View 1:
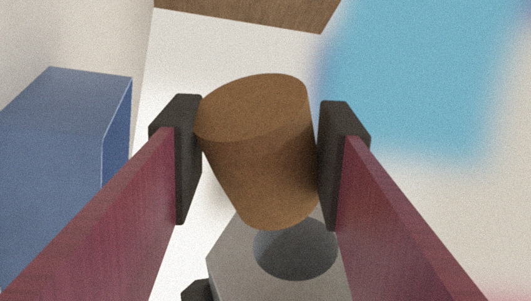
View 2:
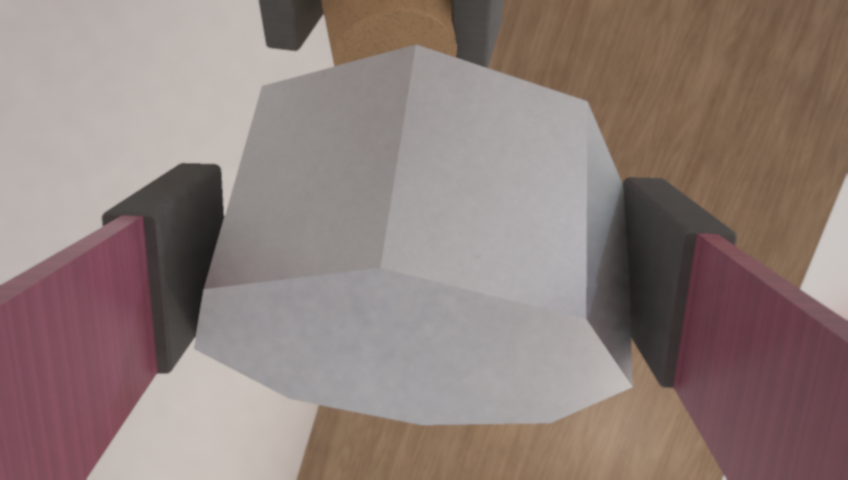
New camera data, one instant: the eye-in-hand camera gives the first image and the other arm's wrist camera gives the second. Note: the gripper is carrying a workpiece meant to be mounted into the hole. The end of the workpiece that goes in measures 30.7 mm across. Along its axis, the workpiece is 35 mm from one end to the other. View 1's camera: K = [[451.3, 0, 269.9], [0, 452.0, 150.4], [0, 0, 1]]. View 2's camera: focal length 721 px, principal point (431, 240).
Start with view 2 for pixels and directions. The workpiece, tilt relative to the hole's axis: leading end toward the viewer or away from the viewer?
toward

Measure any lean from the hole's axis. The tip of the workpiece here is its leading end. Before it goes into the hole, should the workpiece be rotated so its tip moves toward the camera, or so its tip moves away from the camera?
It should be rotated so its tip moves away from the camera.

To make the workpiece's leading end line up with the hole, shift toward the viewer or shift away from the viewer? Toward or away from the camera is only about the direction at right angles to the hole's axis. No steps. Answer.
away

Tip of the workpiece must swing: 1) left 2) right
1
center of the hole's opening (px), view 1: (295, 245)
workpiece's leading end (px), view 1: (278, 198)
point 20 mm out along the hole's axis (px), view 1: (294, 205)
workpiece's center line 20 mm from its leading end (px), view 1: (261, 148)
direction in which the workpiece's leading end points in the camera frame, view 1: [0.24, 0.77, 0.59]
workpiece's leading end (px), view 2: (395, 58)
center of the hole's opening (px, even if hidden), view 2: (405, 192)
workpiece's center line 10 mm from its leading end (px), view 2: (391, 24)
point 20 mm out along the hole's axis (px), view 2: (416, 114)
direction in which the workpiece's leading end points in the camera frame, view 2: [0.09, 0.87, -0.48]
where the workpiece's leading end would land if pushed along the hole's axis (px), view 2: (375, 172)
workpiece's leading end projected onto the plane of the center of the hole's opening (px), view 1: (280, 260)
